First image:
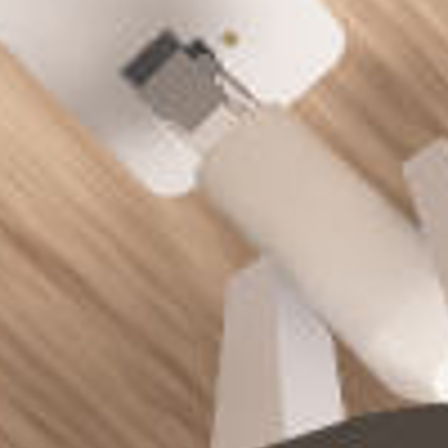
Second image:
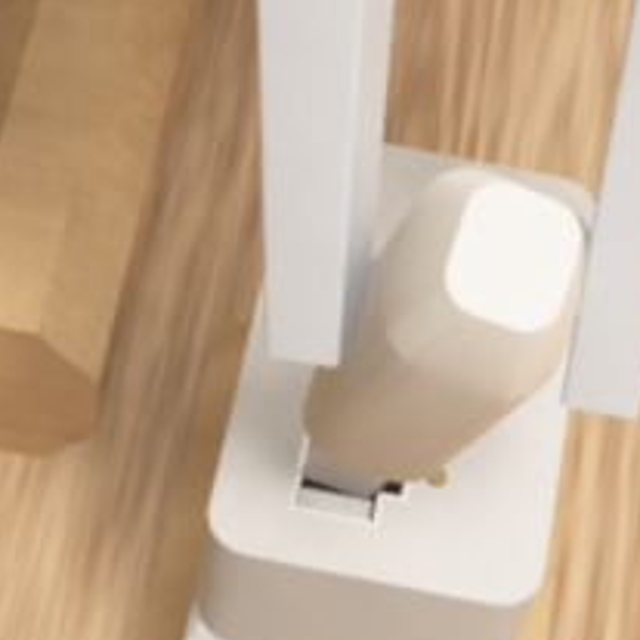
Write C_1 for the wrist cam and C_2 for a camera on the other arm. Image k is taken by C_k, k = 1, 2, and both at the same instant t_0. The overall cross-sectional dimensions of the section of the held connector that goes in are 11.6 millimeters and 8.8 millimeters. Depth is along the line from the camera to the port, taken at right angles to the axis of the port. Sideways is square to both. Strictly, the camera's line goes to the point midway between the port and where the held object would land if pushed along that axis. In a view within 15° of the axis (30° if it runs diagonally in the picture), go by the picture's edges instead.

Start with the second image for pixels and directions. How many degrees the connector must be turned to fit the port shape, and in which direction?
5° counterclockwise
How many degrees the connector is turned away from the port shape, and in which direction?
5° clockwise
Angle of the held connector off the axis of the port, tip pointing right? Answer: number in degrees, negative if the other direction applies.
-9
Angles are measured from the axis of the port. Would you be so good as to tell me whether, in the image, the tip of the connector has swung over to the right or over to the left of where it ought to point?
It has swung 9° over to the left.
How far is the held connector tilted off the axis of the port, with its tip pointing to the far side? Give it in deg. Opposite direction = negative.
+21
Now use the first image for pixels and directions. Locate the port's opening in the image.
(176, 84)
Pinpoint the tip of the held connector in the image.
(179, 93)
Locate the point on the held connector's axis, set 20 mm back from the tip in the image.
(276, 185)
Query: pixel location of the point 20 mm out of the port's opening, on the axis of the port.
(215, 156)
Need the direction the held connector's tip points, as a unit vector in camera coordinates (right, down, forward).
[-0.56, -0.43, 0.71]
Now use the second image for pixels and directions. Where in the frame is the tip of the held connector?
(351, 428)
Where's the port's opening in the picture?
(345, 460)
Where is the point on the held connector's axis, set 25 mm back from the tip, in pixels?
(415, 360)
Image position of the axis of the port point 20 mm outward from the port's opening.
(374, 325)
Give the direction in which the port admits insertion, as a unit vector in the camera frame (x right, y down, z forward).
[-0.04, 0.42, 0.91]
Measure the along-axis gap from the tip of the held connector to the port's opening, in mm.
4
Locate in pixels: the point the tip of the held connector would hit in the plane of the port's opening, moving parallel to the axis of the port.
(346, 453)
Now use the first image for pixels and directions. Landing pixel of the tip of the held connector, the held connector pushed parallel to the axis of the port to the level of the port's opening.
(172, 80)
